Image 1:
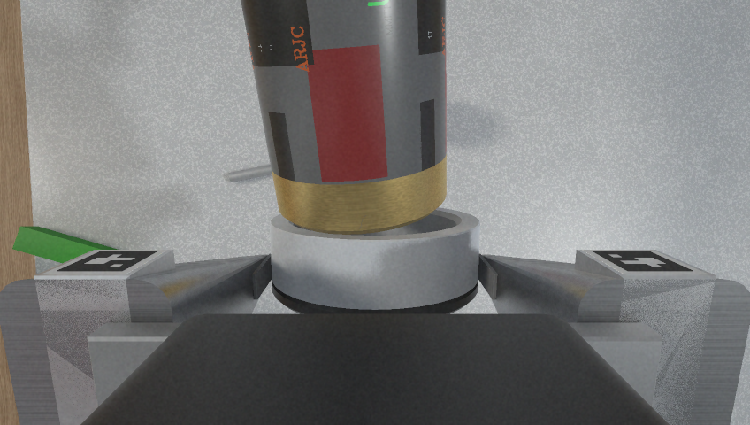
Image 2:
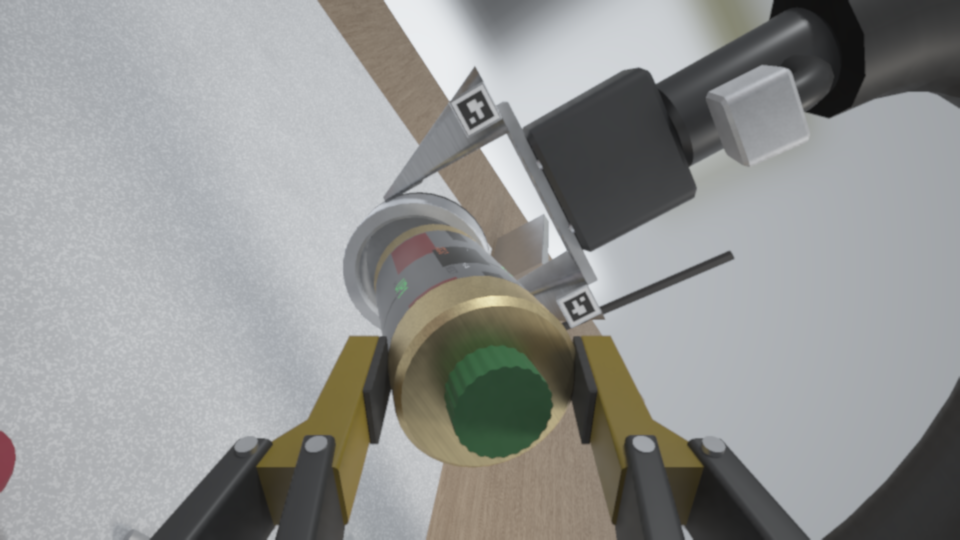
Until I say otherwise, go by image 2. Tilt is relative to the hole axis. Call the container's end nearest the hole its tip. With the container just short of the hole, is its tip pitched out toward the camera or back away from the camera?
Back away from the camera

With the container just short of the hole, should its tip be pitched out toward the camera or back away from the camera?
Out toward the camera

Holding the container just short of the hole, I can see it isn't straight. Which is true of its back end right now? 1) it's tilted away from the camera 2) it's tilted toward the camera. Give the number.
2

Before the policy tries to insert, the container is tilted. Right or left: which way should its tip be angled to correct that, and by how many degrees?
Right, 13 degrees

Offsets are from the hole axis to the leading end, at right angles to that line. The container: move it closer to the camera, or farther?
Farther

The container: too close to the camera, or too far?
Too close

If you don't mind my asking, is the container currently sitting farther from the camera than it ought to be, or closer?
closer

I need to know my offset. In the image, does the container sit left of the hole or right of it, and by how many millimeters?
Right of it, 7.9 mm
